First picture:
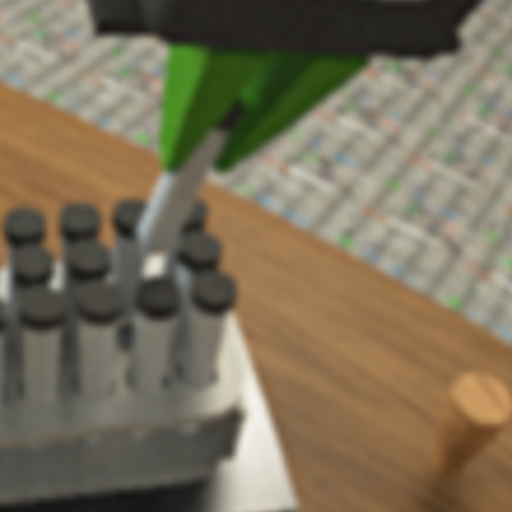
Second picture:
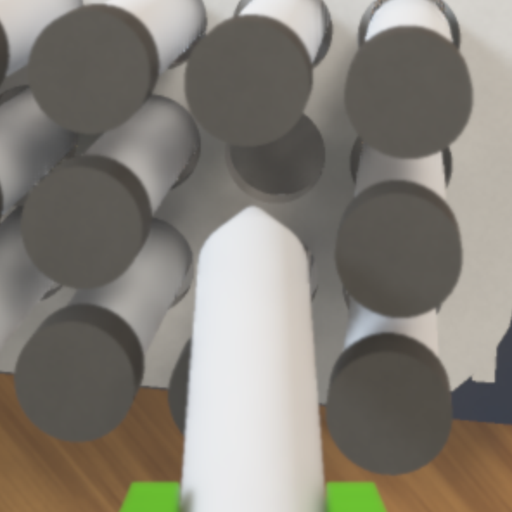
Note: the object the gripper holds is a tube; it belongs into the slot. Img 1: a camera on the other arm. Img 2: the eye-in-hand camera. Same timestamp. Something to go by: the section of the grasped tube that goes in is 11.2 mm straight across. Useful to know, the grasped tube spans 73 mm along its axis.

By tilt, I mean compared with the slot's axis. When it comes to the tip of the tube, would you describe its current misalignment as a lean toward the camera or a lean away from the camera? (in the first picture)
Away

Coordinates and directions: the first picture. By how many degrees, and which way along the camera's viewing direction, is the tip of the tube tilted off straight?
10° away from the camera

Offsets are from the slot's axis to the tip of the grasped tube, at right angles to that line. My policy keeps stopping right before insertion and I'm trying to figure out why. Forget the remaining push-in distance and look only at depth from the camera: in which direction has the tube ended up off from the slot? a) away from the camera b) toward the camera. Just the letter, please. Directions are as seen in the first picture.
a

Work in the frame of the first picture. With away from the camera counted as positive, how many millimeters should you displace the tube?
-1.9 mm

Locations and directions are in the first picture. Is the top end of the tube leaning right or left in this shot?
Right.

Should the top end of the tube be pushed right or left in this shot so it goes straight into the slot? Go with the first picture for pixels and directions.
Left.

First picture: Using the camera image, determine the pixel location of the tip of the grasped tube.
[147, 254]

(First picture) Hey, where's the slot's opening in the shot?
[135, 338]

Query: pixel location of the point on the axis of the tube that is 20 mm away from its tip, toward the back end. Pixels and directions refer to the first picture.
[165, 216]

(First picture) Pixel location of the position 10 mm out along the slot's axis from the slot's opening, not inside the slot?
[137, 317]

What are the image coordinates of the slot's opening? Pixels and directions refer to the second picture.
[274, 153]

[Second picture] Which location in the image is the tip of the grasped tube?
[253, 218]

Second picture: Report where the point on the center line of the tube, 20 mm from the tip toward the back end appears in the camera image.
[253, 322]

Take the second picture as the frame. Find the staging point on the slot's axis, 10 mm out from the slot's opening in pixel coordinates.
[267, 171]

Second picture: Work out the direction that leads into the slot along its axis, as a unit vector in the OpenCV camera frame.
[0.11, -0.06, 0.99]

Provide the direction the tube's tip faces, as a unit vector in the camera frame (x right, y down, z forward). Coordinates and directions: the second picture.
[0.00, -0.29, 0.96]

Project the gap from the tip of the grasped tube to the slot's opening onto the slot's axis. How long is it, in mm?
36.8 mm

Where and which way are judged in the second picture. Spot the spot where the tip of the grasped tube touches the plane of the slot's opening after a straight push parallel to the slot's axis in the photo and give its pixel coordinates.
[283, 142]

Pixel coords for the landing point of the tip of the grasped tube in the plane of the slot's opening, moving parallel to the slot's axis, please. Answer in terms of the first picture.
[137, 334]

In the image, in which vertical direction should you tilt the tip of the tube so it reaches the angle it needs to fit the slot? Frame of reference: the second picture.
Down

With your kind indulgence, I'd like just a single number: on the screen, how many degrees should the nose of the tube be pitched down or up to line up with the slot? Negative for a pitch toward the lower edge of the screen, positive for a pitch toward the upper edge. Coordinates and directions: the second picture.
-13°
